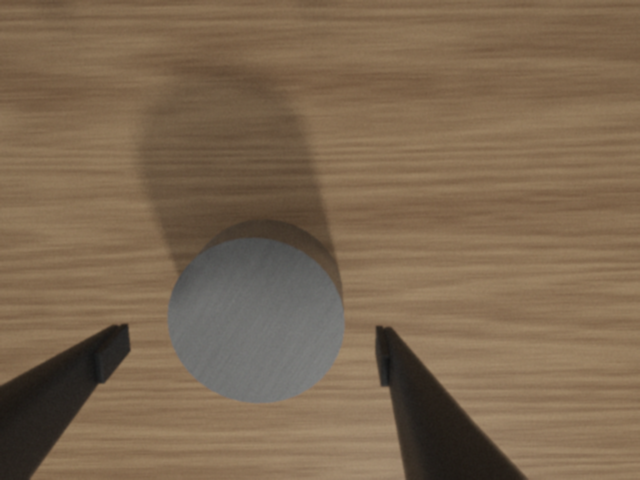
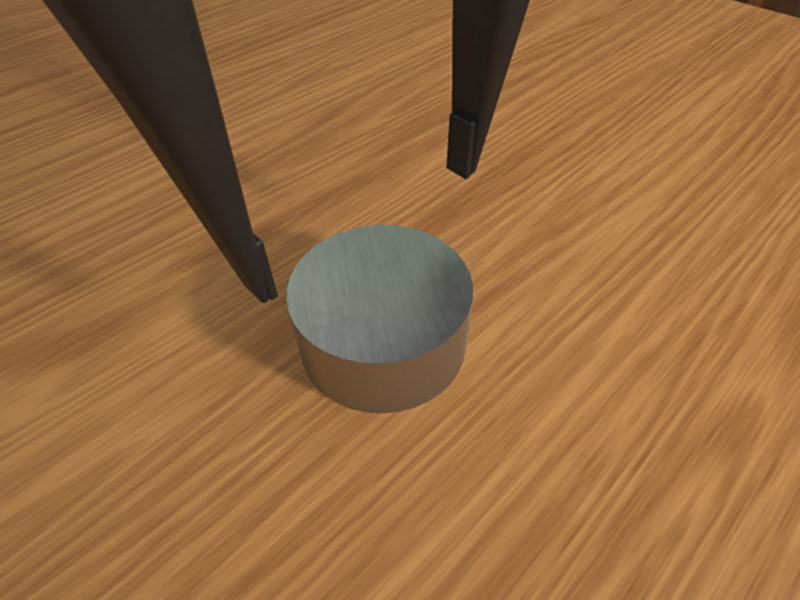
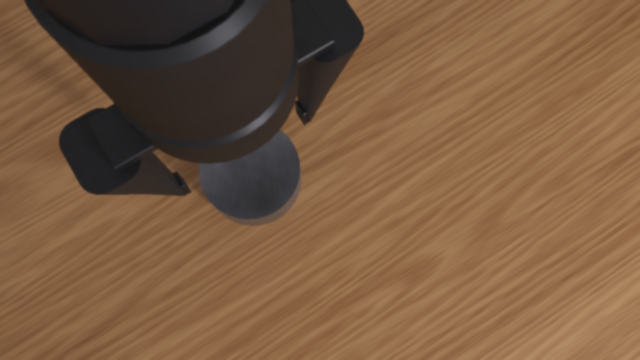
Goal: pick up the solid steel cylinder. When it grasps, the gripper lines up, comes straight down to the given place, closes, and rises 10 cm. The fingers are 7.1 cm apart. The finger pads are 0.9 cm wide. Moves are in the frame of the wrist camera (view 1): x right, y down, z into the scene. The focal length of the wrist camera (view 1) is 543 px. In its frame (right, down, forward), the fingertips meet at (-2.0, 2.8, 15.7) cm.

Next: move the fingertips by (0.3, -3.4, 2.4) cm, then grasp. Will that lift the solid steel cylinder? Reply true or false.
false

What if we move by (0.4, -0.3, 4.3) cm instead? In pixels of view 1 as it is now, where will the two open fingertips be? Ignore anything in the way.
(182, 308) and (374, 309)

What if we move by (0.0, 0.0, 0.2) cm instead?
(132, 336) and (374, 338)

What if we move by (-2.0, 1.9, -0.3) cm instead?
(54, 405) and (303, 408)
